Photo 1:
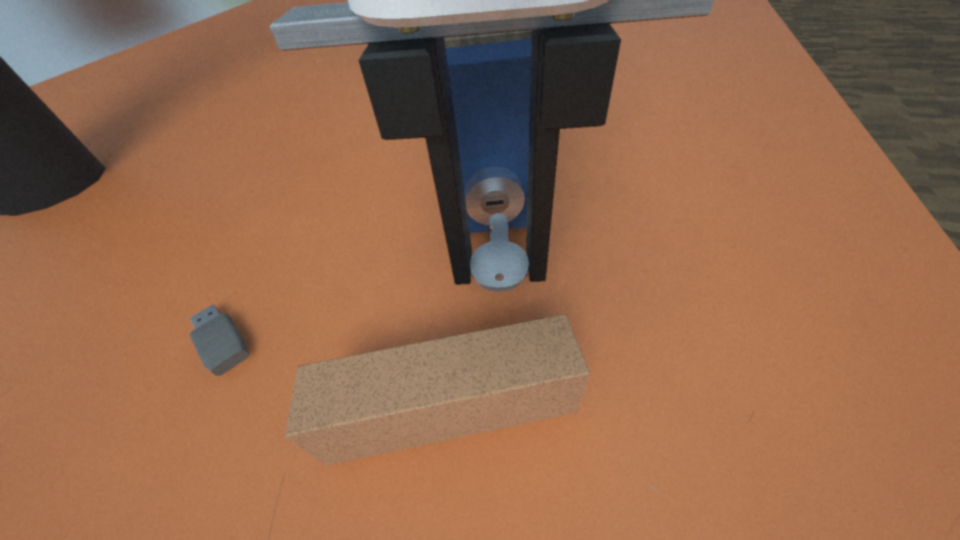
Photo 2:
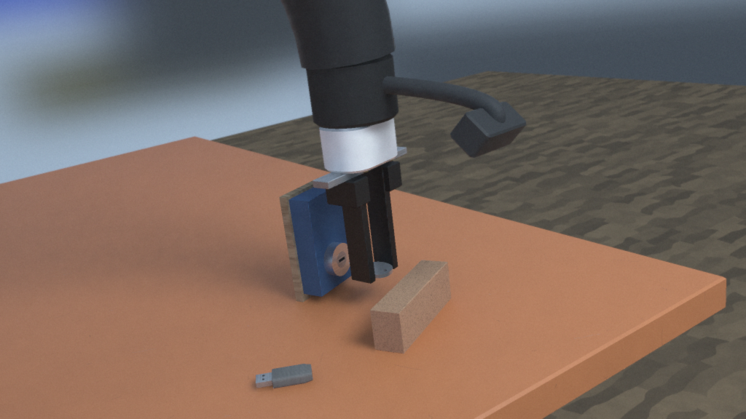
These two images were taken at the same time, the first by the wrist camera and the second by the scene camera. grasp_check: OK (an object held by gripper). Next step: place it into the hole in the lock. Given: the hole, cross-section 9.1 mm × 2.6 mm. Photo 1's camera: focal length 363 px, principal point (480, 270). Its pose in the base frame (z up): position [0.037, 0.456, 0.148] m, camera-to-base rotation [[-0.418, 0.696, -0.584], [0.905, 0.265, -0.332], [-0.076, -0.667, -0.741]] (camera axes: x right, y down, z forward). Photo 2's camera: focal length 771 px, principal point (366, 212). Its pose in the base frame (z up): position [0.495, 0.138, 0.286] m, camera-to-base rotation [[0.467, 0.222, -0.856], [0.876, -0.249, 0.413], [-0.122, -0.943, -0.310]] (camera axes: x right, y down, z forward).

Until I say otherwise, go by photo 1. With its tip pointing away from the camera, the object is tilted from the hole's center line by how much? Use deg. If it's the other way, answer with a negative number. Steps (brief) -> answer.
If it were straight, the object would be seen about 40° from end-on
It's seen about 45° from end-on
Its tail end leans 45 - 40 = 5° further from the camera, so its tip points nearer to the camera
So: -5
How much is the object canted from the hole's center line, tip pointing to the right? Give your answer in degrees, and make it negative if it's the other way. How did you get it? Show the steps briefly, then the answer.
Tip at (498, 215)
30 mm back along its center line: (499, 263)
If it were straight, that would be at (505, 258)
The difference has a component of 7.5 px to the left
At about 2.28 px/mm, that's 7.5 / 2.28 = 3.3 mm
Its tail end leans asin(3.3 / 30) = 6° that way, so its tip points to the right
So: 6
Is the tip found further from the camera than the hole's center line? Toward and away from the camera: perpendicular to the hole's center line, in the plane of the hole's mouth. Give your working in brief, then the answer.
Photo 1: tip at (498, 215), hole at (495, 202)
Photo 2: tip at (350, 261), hole at (341, 259)
Let g be the gap along the axis, d the offset away from photo 1's camera, and s the offset to the right in photo 1
s ≈ 0.6 mm
In photo 1 it looks 6.1 mm out along the axis: 0.61 g + 0.79 d = 6.1
In photo 2 it looks 0.7 mm across the axis (down is positive): 0.85 d - 0.52 s = 0.7
Solving: g = 8.5 mm, d = 1.2 mm
So: yes
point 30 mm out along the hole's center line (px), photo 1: (501, 243)
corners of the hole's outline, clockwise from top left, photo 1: (485, 201), (503, 199), (504, 203), (486, 205)
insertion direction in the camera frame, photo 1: [-0.08, -0.74, 0.67]
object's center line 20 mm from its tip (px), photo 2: (367, 266)
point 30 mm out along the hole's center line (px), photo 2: (369, 263)
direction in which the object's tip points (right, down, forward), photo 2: [-0.78, -0.20, 0.59]
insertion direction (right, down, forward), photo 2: [-0.83, -0.07, 0.55]
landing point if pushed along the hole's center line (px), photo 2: (342, 260)
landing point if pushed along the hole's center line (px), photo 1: (496, 204)
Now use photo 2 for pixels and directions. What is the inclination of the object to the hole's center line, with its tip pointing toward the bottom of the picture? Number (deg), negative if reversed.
-8
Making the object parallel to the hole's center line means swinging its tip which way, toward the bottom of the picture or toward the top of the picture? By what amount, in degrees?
8° down
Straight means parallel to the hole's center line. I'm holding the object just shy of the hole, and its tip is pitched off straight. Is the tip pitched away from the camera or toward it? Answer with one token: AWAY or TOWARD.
AWAY
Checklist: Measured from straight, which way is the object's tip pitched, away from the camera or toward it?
The tip is pitched 3° away from the camera.
